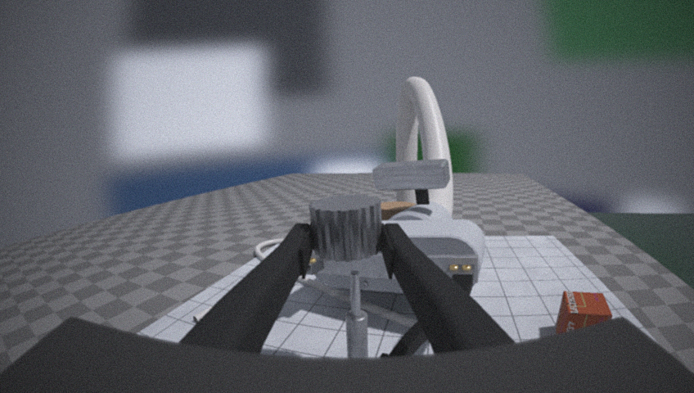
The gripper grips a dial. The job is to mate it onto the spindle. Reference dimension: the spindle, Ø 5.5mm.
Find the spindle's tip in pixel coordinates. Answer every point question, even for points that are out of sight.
(354, 272)

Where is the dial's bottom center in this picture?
(348, 248)

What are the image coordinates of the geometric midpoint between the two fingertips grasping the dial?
(347, 235)

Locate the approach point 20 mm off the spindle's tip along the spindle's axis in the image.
(353, 237)

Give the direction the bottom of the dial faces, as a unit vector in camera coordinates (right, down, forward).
[0.07, 0.98, 0.21]

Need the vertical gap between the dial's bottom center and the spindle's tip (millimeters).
17 mm

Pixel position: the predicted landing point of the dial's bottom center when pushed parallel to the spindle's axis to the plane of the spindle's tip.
(349, 278)

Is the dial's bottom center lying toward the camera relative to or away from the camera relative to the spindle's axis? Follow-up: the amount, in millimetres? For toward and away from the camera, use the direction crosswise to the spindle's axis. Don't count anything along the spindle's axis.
Toward, 9 mm

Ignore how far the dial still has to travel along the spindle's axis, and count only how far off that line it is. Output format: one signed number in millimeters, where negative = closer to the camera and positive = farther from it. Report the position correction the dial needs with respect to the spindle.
9

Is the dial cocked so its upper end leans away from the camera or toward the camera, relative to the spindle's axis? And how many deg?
Toward, 2°

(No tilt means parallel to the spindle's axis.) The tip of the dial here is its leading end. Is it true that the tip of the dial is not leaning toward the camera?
Yes
